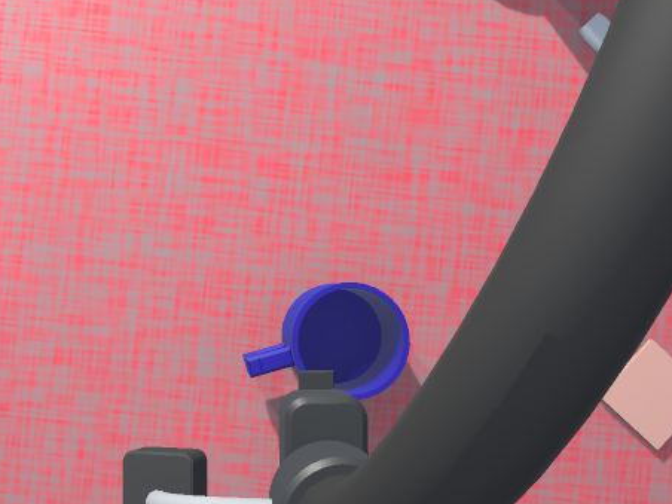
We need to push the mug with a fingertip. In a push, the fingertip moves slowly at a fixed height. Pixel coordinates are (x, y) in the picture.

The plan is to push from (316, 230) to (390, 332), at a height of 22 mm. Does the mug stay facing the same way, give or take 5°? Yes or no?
No

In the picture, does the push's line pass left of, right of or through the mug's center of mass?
Right of it

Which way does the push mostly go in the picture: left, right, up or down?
down
